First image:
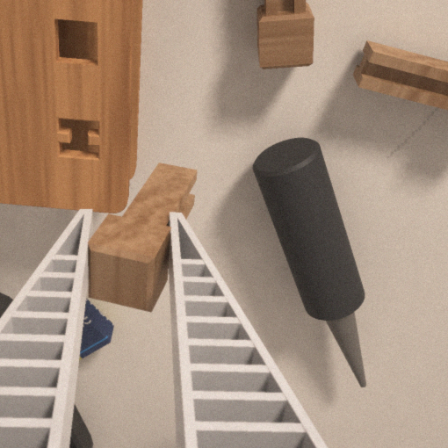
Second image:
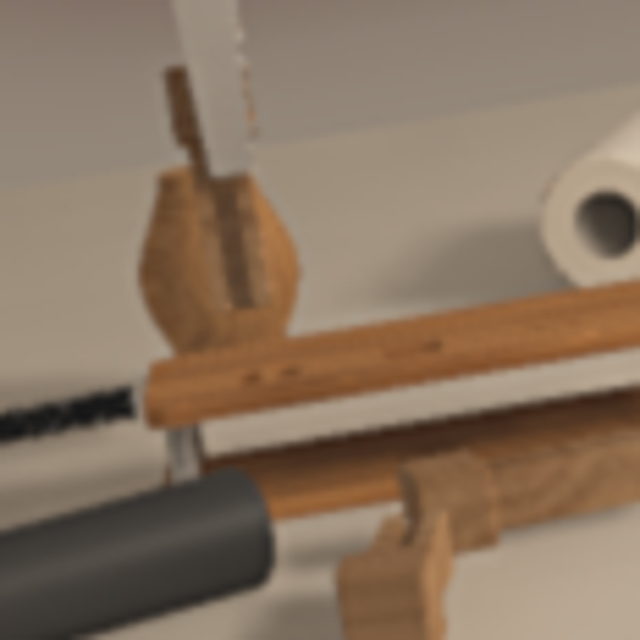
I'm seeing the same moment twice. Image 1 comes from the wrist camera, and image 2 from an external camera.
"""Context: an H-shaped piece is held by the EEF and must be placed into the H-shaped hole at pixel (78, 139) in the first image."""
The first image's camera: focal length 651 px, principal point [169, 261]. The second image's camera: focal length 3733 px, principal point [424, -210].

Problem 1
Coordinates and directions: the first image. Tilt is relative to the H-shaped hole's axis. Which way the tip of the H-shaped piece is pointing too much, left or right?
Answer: It points too much to the right.

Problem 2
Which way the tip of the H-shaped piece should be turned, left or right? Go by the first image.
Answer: It should be turned to the left.

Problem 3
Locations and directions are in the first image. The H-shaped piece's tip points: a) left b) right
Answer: b

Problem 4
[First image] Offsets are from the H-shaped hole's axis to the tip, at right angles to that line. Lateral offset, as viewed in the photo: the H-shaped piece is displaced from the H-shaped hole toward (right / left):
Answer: Right

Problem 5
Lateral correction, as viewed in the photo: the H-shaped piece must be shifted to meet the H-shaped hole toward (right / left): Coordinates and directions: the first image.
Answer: Left
